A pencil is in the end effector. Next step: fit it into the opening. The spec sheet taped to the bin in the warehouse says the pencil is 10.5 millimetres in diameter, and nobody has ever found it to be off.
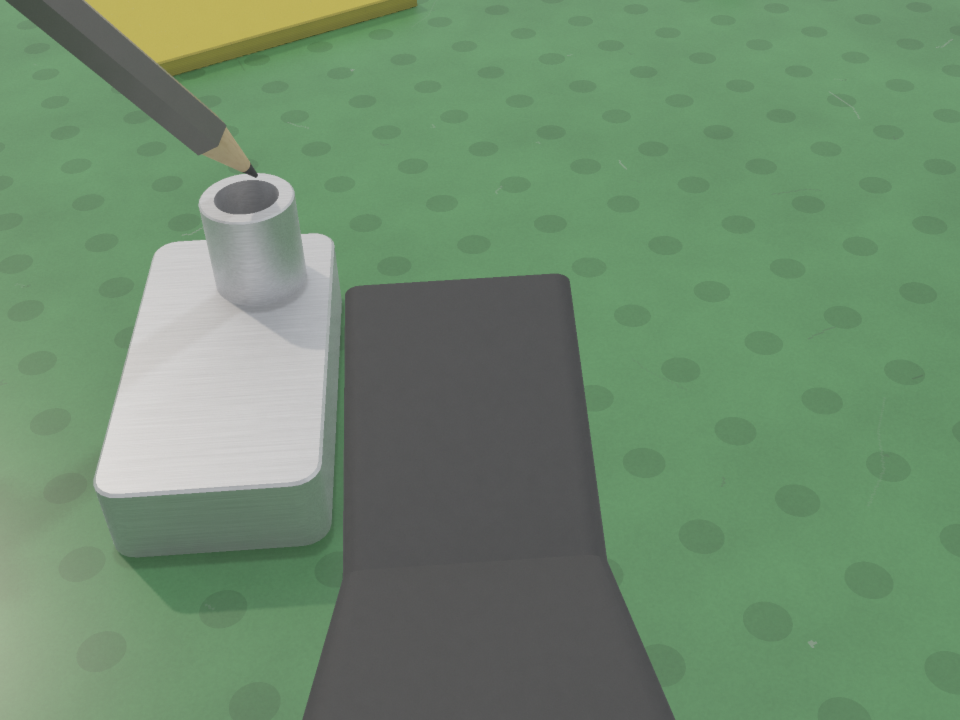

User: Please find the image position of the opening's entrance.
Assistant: (246,196)
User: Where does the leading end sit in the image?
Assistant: (256,175)
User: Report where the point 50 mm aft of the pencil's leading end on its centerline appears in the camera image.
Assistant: (106,50)
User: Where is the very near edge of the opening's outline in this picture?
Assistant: (249,213)
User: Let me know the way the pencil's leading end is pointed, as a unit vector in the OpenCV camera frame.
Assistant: [0.43, 0.37, 0.82]
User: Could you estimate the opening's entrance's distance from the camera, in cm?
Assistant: 27.6 cm
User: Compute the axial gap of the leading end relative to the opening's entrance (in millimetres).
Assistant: 2.5 mm
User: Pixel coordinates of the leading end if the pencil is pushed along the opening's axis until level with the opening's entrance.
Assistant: (258,185)
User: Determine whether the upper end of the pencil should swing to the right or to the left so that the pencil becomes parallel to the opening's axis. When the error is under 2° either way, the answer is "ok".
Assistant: right
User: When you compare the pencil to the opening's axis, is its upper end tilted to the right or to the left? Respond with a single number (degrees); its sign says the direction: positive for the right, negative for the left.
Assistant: -30
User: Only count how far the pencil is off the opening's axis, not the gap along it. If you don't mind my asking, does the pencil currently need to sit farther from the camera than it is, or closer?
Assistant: closer
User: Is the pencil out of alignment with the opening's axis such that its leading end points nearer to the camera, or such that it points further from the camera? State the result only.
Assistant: further
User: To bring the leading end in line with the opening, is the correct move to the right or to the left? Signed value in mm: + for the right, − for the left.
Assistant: -3.1
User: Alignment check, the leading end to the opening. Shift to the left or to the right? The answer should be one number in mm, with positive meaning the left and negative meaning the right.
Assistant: 3.1
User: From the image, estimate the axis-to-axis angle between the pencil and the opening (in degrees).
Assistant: 35°
